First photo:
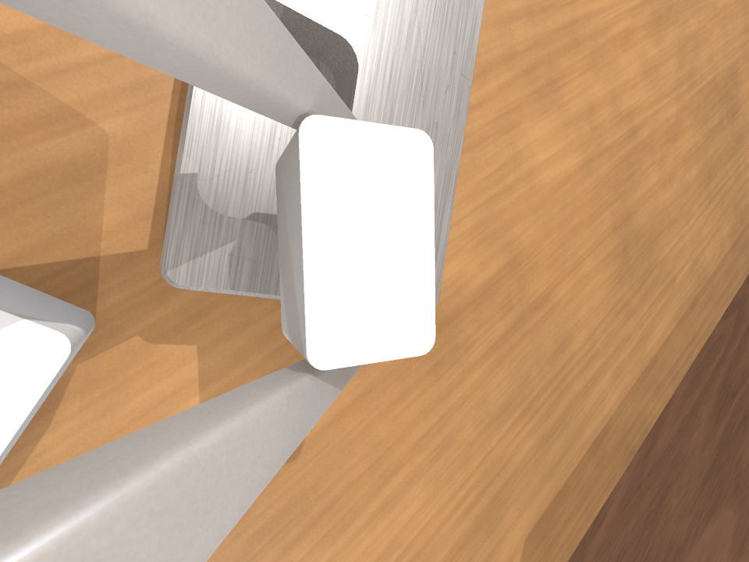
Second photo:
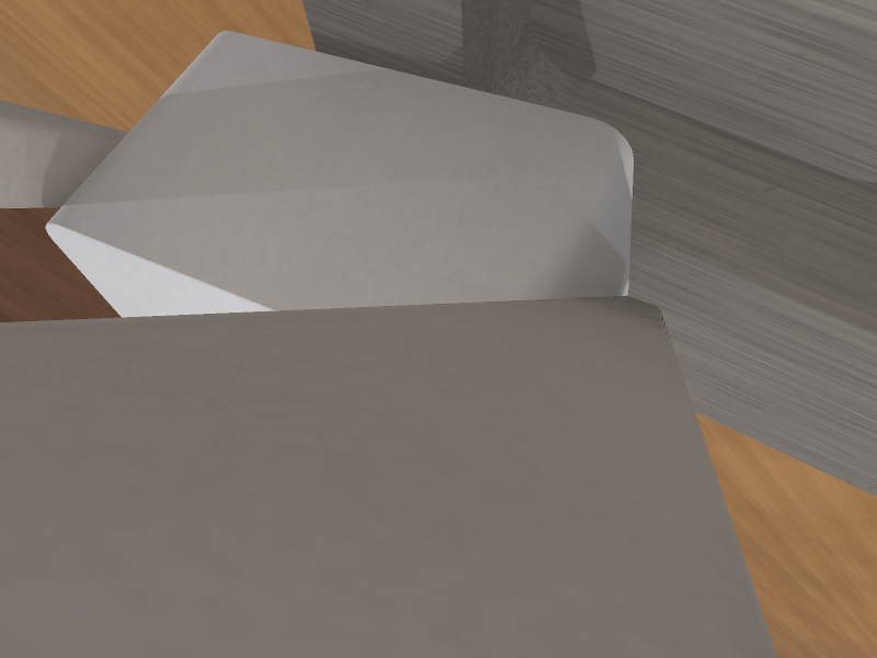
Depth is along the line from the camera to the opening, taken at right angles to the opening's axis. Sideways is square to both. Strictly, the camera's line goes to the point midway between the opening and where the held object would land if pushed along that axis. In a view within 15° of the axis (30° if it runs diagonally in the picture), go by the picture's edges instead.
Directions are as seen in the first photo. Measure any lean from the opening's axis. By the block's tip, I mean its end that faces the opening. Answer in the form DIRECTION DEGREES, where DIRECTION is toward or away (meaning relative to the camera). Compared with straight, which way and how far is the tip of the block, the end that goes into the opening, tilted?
away 5

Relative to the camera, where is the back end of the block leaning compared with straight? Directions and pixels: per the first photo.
Toward the camera

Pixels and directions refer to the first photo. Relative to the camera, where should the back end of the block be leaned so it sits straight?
Away from the camera

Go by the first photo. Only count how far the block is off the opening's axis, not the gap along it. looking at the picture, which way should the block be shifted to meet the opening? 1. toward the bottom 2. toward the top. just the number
2

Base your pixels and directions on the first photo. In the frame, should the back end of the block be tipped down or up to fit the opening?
down

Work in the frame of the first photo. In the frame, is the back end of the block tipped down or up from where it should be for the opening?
up

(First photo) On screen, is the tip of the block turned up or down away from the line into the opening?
down

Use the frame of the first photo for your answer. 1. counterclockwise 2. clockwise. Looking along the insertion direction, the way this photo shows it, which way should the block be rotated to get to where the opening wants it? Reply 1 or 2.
2

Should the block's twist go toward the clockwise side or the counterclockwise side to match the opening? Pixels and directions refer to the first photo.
clockwise

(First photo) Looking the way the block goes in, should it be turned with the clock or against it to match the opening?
With it
